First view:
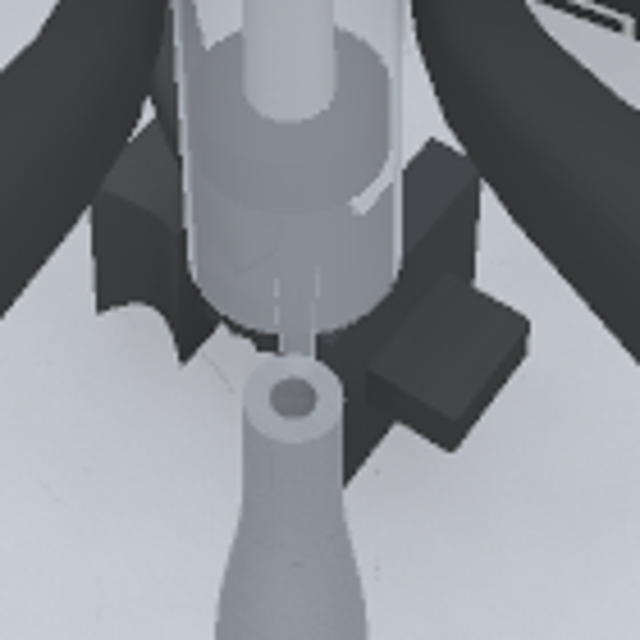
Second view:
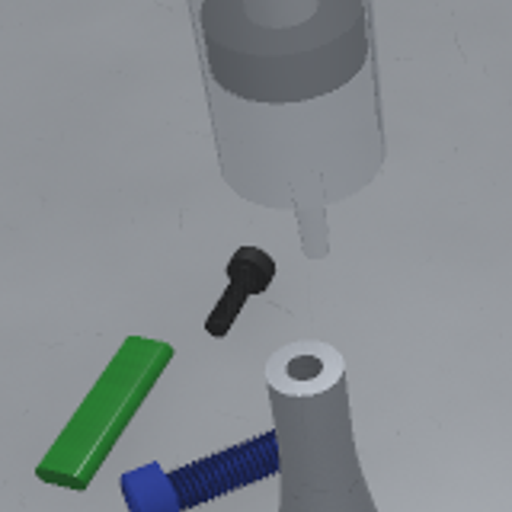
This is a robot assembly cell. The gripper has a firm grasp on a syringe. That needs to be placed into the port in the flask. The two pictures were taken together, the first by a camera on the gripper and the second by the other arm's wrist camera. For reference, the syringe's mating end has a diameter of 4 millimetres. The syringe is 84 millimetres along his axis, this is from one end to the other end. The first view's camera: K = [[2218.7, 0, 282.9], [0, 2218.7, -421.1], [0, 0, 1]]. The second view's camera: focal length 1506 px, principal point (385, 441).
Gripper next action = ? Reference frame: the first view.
Tilt the syringe's top 2.4 deg towards the camera, pivoting on its bottom. Shift the syringe 6 mm away from the camera. Then guide it straight in.
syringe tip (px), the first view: (297, 360)
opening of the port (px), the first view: (293, 398)
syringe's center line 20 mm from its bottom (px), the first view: (293, 211)
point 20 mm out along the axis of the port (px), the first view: (294, 267)
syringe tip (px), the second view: (316, 251)
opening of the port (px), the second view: (304, 367)
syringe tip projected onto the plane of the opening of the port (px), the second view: (327, 336)
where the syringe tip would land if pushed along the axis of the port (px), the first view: (296, 454)

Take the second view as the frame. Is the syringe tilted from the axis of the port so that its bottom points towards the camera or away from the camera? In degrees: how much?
2.7 deg away

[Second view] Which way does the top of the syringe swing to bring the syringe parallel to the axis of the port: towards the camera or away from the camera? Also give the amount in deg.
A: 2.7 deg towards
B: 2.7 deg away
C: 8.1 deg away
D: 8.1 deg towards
B
